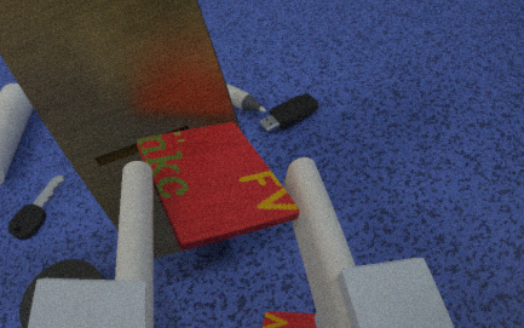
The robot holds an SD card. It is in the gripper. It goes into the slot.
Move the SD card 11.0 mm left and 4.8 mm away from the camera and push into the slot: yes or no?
No. Swing the SD card's back end 11° left, pivoting on its leading end. Twist it 20° counterclockwise, as seen from its back end. Then make that move, and guide it straight in.
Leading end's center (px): [186, 133]
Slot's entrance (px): [142, 146]
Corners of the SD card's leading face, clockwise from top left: [136, 138], [232, 121], [232, 128], [136, 145]
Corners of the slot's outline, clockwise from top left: [94, 158], [187, 125], [191, 134], [99, 166]
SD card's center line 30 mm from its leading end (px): [239, 223]
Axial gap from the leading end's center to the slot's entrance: 3.5 mm
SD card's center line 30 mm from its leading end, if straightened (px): [208, 232]
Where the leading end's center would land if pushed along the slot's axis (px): [184, 124]
